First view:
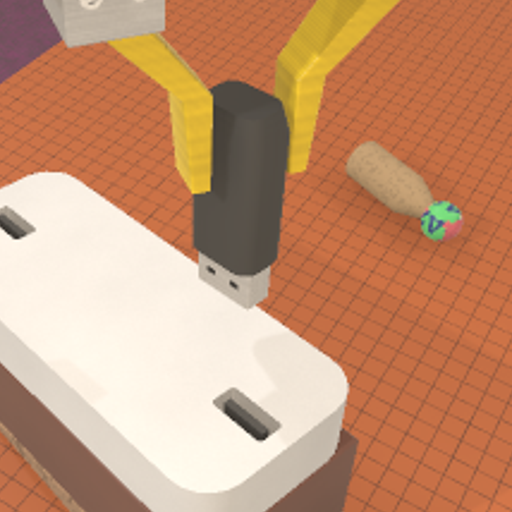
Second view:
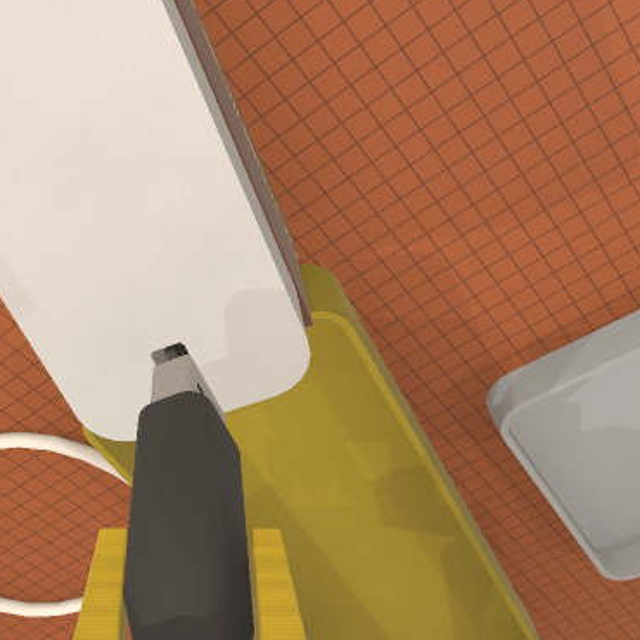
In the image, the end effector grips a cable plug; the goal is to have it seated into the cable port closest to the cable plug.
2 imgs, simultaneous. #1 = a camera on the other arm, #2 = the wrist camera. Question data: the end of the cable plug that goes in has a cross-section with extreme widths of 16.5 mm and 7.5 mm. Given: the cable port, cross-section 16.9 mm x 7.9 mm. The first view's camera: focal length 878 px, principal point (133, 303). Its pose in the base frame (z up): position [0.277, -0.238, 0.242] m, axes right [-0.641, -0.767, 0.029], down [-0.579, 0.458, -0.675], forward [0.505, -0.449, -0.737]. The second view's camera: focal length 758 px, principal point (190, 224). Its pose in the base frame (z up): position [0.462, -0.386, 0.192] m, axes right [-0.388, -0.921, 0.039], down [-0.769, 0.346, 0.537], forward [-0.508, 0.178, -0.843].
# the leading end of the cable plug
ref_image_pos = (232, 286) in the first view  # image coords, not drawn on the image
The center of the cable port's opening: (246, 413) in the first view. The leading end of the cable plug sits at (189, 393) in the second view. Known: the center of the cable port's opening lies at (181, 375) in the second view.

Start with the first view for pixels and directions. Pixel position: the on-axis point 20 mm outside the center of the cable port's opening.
(250, 356)

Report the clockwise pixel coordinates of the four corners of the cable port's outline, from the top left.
(210, 402), (233, 385), (283, 425), (260, 443)

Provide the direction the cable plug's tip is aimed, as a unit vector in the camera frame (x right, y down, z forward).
[0.04, 0.73, 0.68]

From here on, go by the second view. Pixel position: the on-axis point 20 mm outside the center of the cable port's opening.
(179, 439)

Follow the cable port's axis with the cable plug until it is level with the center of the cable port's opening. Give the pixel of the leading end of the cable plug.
(189, 311)

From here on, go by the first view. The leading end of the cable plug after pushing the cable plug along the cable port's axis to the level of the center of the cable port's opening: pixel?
(228, 362)

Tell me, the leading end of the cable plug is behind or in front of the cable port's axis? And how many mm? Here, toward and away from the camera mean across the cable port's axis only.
Behind, 16 mm

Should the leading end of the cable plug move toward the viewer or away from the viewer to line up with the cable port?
Toward

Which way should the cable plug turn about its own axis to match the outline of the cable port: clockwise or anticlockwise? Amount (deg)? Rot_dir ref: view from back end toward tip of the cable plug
Clockwise, 2°

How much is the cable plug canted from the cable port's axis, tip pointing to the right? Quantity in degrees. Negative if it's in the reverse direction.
0

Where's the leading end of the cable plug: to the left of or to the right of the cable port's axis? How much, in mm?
Left, 5 mm

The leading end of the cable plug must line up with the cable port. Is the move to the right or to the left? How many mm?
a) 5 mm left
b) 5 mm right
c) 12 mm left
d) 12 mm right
b

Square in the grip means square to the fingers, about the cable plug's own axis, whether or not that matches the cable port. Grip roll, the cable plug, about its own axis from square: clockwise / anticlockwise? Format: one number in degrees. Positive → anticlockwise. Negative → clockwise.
25

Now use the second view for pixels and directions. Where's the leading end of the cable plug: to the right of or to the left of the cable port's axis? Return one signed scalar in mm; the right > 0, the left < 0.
2

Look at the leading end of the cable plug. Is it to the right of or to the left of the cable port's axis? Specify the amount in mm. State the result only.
Right, 2 mm
